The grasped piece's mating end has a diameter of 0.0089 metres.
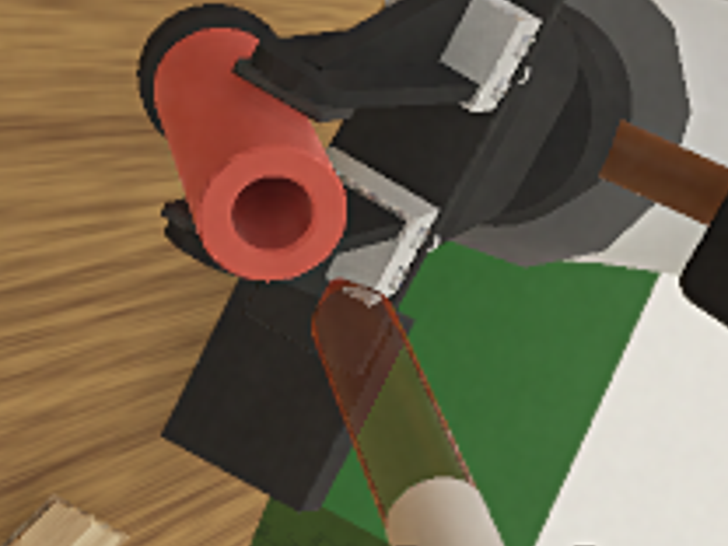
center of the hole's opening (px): [273, 215]
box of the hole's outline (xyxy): [232, 178, 314, 252]
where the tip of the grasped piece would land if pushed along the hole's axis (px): [295, 191]
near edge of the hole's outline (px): [258, 181]
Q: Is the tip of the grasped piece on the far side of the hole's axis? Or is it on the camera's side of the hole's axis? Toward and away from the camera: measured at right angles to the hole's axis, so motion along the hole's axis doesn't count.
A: camera's side
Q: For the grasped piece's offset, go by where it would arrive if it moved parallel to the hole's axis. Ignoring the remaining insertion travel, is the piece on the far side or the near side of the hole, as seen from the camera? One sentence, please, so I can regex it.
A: It is on the near side.
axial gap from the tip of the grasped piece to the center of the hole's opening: 24.4 mm
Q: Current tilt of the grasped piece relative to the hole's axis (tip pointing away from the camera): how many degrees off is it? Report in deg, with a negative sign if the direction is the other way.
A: -1
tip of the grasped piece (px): [338, 286]
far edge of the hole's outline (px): [288, 248]
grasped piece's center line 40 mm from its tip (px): [427, 498]
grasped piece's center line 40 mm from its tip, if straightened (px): [431, 491]
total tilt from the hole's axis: 1 degree
